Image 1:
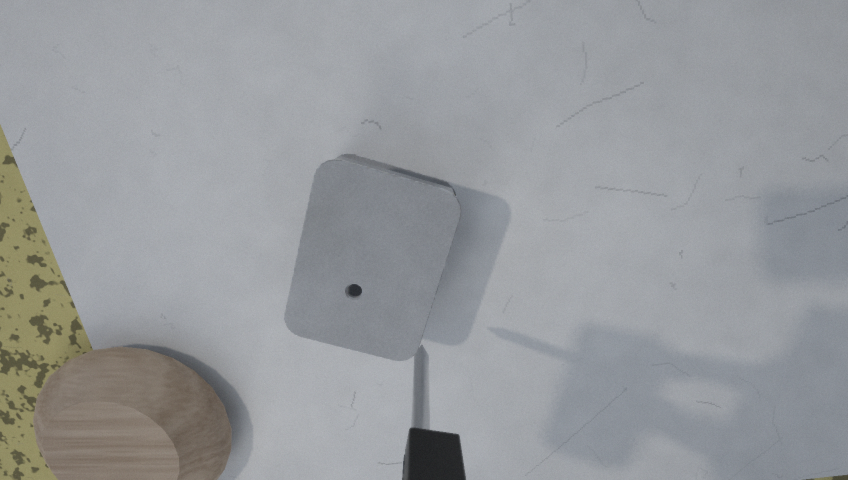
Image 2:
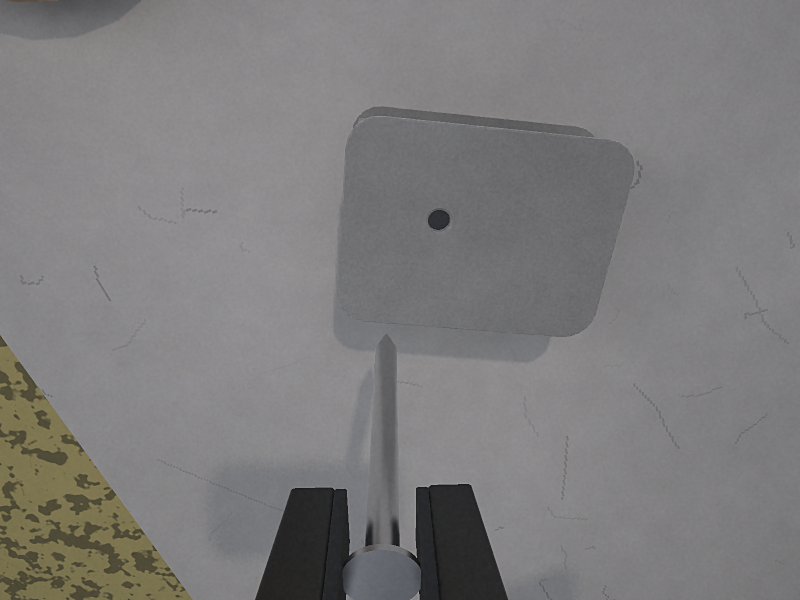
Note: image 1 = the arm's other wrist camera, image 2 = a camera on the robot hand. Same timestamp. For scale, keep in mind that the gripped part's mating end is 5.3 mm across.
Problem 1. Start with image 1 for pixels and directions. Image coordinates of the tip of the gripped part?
[421, 345]
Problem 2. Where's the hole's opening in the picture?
[354, 291]
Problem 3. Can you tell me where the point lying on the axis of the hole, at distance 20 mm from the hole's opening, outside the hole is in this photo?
[344, 315]
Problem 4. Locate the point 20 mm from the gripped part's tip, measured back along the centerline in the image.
[421, 377]
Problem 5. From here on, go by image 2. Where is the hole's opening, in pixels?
[439, 221]
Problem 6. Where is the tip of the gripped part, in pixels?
[386, 335]
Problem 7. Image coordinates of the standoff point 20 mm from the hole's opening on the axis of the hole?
[447, 247]
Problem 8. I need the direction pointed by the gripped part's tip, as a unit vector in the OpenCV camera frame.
[-0.01, -0.41, 0.91]
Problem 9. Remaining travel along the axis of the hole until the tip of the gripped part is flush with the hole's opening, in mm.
7.3 mm
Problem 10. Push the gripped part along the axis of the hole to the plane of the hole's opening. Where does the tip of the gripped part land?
[386, 322]
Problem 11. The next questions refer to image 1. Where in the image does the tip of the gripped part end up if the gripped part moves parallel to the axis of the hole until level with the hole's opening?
[421, 335]
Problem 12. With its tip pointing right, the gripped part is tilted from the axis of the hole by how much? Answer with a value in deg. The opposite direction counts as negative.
0
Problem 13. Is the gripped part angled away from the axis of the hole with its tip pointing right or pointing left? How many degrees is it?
0°
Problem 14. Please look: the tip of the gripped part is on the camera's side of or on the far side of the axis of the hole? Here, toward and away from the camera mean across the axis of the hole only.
far side
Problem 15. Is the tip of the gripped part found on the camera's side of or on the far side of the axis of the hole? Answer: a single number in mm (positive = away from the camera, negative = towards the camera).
13.4
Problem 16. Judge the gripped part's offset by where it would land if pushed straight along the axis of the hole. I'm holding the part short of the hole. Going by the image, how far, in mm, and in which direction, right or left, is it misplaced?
28.5 mm, right
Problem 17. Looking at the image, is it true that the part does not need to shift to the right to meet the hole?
Yes
